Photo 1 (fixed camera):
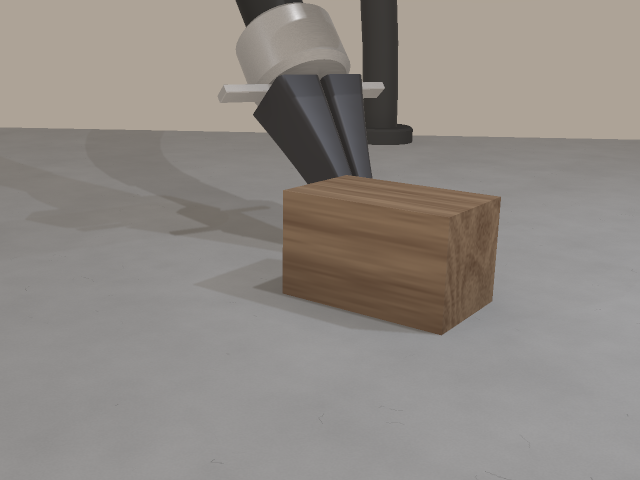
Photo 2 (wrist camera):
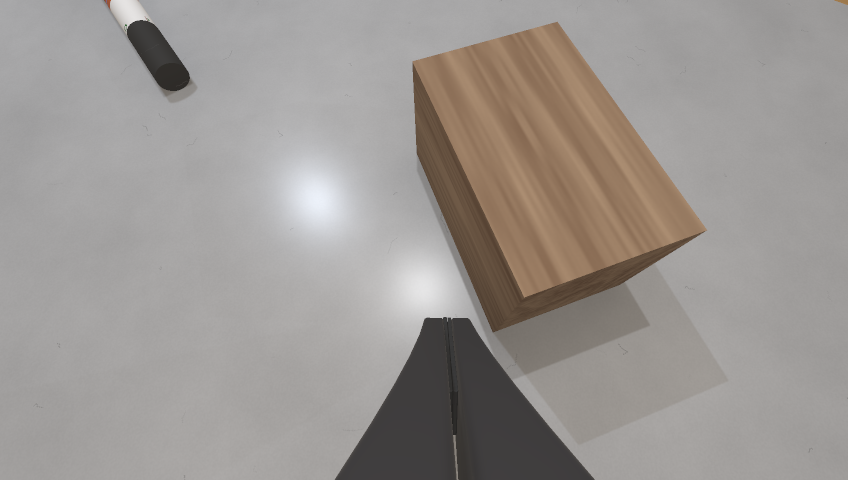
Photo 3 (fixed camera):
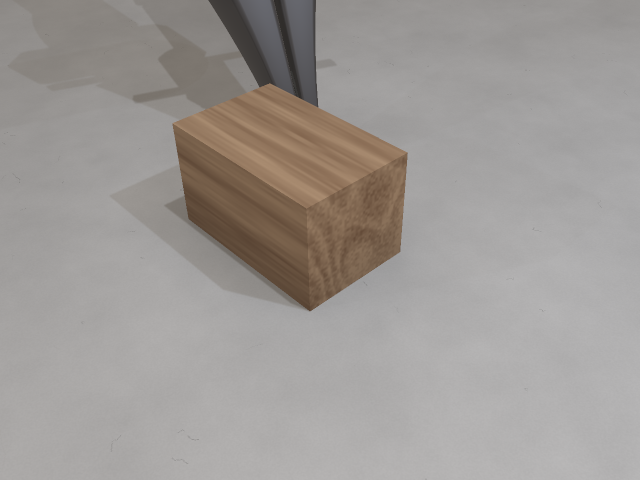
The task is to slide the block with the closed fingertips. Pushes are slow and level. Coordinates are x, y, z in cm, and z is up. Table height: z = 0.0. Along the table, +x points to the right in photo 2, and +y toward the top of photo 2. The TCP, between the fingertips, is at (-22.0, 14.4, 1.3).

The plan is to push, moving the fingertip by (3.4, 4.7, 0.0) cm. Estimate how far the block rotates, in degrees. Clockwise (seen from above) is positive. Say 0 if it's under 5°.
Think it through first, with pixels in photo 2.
The push goes from (446, 334) to (525, 220).
In photo 2, it goes mostly up.
The center of mass is at (524, 181). Projected to the push's height, it's at (516, 200).
The push's line passes right of the center of mass.
Pushing up, right of the center of mass, turns it counterclockwise.
Answer: -26

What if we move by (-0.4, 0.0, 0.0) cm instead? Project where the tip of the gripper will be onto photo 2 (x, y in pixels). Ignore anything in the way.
(436, 334)

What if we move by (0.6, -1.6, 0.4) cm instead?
(466, 381)
